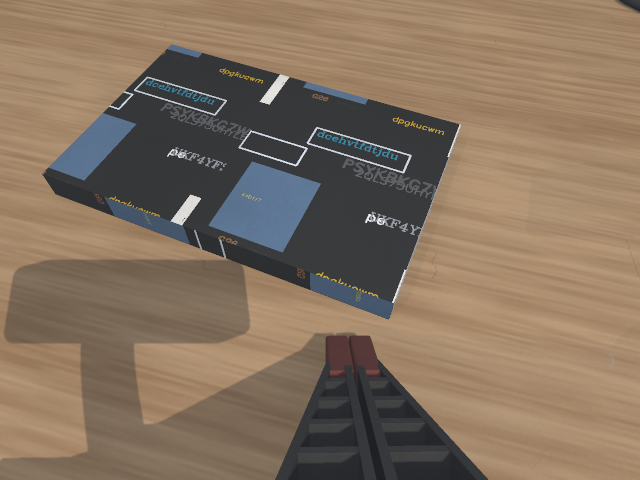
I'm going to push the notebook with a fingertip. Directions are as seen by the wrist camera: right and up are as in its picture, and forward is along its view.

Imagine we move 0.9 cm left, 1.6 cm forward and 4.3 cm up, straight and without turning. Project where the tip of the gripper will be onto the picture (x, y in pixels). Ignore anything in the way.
(319, 213)

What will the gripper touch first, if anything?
The notebook
